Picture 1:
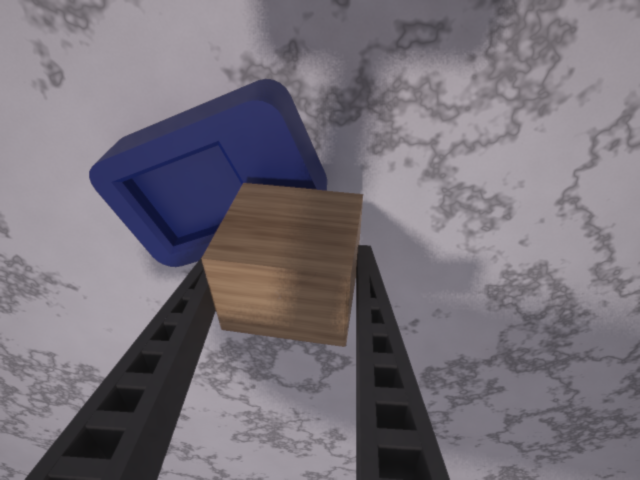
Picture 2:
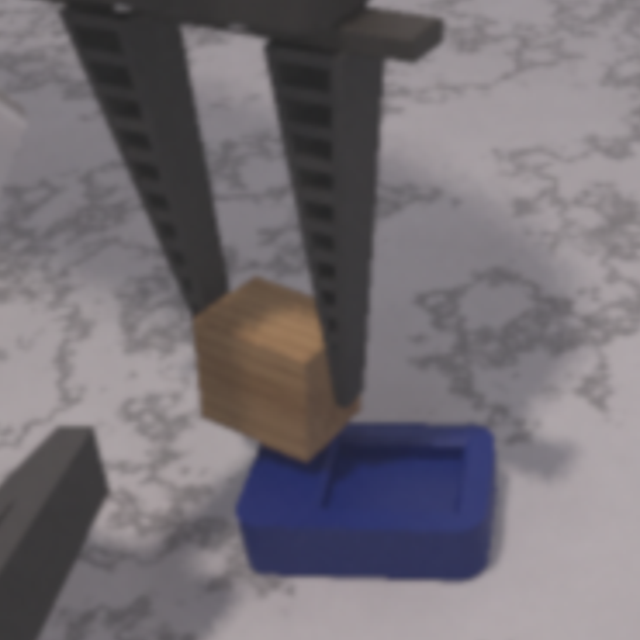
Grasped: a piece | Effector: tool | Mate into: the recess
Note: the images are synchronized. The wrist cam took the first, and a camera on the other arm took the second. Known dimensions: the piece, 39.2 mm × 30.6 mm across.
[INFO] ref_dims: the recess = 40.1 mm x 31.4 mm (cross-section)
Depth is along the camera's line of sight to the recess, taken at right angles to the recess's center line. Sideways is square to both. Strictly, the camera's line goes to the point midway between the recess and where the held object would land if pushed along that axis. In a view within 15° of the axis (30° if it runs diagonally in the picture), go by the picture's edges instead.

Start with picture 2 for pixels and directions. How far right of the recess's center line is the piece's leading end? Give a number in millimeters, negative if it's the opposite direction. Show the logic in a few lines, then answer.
Leading end at (282, 416), recess at (393, 471)
Gap along the axis ≈ 7.1 mm
Pushed straight in, it lands at (285, 433)
Its miss has a component of 100.5 px left
Scale that way ≈ 3.24 px/mm
Offset = 100.5 / 3.24 = 31.0 mm
Answer: -31.0
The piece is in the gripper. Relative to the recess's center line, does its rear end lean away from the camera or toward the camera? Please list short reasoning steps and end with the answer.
Leading end at (282, 416)
30 mm back along its center line: (279, 336)
If it were straight, that would be at (267, 336)
The difference has a component of 1.5 px toward the camera
At about 1.8 px/mm, that's 1.5 / 1.8 = 0.8 mm
Its rear end leans asin(0.8 / 30) = 2° that way, so its leading end points away from the camera
Answer: toward
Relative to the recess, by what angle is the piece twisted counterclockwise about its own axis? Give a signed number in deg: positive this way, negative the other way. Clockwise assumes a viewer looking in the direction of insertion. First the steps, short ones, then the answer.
Across its leading end, its midline runs from (233, 396) to (332, 436)
Matched to the recess, that would run from (223, 409) to (341, 423)
So it's rolled about 22° clockwise
Answer: -22
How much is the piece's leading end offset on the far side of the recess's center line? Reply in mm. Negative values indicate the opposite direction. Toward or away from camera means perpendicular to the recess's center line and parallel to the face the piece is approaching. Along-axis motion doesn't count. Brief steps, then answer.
Picture 2: leading end at (282, 416), recess at (393, 471)
Picture 1: leading end at (304, 223), recess at (191, 203)
Let g be the gap along the axis, d the offset away from picture 2's camera, and s the offset to the right in picture 2
s ≈ -31.0 mm
In picture 2 it looks 21.6 mm out along the axis: 0.77 g + 0.64 d + 0.04 s = 21.6
In picture 1 it looks 35.7 mm across the axis (right is positive): 0.95 d - 0.32 s = 35.7
Solving: g = 7.1 mm, d = 27.1 mm
Answer: 27.1
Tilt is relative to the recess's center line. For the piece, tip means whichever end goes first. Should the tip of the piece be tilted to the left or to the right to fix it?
The tip should be tilted to the right.
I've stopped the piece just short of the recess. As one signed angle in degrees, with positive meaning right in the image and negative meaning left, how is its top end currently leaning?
7°
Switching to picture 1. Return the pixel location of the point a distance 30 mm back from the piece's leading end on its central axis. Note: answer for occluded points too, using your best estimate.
(284, 287)
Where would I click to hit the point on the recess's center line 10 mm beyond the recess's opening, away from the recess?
(183, 219)
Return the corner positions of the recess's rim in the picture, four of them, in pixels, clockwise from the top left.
(119, 185), (216, 147), (261, 221), (171, 249)
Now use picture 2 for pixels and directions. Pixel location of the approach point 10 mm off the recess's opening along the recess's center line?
(390, 446)
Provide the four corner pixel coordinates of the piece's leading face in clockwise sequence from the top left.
(204, 419), (260, 374), (357, 412), (306, 461)
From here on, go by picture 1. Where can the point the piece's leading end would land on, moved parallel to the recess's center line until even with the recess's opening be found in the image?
(305, 212)
